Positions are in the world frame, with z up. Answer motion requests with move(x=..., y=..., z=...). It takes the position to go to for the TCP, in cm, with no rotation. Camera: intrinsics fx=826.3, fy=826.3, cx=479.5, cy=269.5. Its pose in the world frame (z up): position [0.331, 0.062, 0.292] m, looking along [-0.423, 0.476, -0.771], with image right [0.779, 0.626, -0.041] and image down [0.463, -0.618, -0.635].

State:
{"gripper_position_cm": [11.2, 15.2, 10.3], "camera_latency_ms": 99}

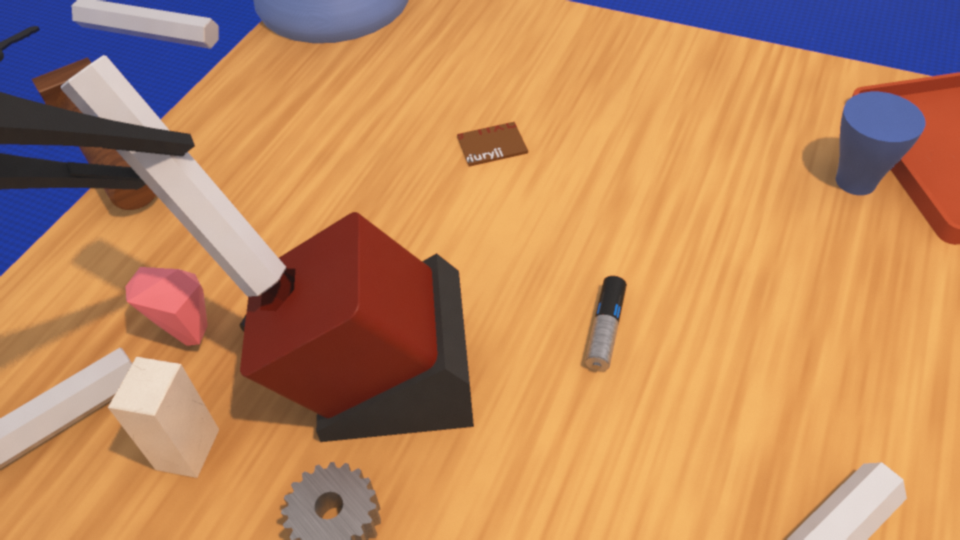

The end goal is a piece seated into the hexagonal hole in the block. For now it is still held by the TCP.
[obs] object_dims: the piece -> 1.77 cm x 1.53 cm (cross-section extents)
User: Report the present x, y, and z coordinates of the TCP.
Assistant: [11.2, 15.2, 10.3]
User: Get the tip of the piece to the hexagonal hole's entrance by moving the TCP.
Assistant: move(x=11.4, y=15.4, z=9.9)
